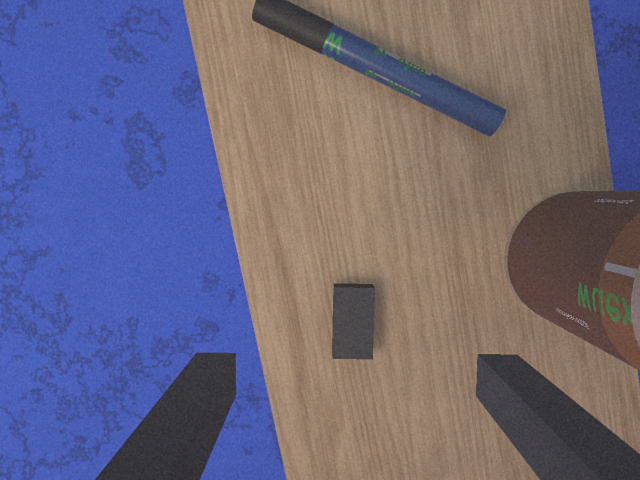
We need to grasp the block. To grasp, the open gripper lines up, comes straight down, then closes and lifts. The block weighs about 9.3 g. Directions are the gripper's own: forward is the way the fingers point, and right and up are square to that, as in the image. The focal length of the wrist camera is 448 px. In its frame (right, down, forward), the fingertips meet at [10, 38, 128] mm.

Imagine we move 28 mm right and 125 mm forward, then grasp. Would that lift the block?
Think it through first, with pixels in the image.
Open fingertips: [328, 285] and [448, 286]
Their height above the table: 3 mm
Way in: clear.
The fingers overlap it by 8 mm from their tips.
They meet a corner or a slope.
That's too steep for friction to hold.
Answer: No.
